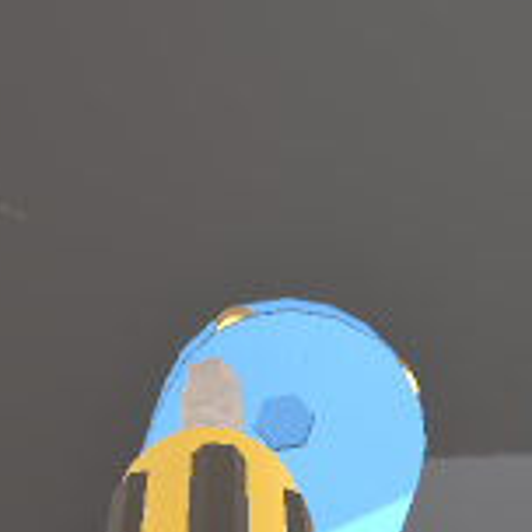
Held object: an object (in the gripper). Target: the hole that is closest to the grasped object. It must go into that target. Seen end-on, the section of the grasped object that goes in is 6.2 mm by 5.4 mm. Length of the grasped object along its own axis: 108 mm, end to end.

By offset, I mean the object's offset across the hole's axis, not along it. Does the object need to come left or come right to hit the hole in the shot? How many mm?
Right, 7.7 mm
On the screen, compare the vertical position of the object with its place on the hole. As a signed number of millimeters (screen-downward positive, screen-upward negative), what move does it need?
+4.3 mm
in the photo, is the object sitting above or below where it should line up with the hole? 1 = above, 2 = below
1
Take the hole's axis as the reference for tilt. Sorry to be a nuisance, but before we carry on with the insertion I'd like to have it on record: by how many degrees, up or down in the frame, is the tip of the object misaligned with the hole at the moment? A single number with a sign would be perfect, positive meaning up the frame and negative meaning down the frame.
+3°
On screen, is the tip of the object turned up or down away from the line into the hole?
up
